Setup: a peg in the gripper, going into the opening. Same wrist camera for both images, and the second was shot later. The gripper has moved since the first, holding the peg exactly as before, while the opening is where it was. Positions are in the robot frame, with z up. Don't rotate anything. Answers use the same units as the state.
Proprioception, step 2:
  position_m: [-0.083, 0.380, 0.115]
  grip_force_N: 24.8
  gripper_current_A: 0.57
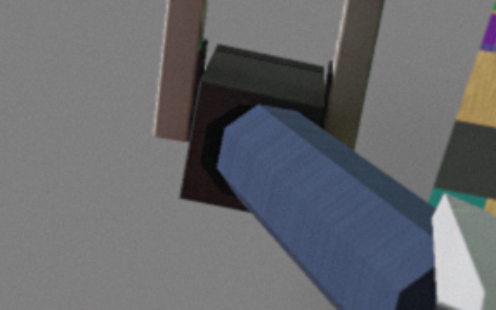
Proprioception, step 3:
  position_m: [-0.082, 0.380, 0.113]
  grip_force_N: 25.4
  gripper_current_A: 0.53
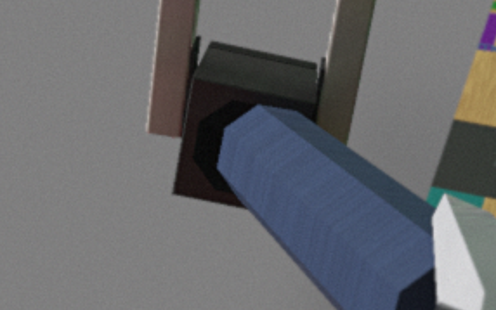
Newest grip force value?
25.4 N
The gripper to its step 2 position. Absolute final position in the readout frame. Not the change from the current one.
[-0.083, 0.380, 0.115]
